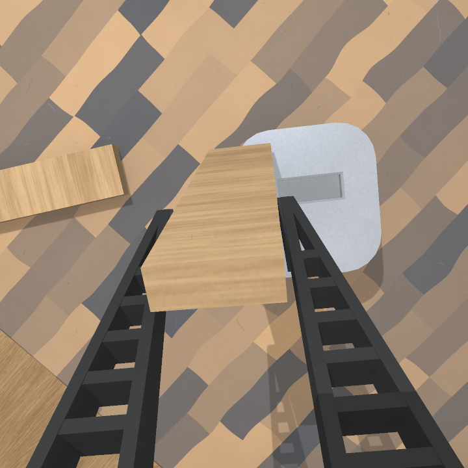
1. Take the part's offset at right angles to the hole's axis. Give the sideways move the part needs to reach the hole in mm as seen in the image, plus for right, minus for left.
+29.2 mm
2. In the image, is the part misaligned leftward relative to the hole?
Yes
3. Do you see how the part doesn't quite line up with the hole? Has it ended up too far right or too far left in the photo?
It's ended up too far left.
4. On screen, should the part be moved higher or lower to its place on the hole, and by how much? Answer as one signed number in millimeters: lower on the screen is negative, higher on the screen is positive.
-12.9 mm
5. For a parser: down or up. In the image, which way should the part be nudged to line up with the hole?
down
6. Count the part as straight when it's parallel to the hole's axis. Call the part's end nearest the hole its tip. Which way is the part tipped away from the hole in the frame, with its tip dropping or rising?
rising
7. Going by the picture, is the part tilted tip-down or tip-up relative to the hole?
tip-up
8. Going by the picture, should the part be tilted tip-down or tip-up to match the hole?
tip-down
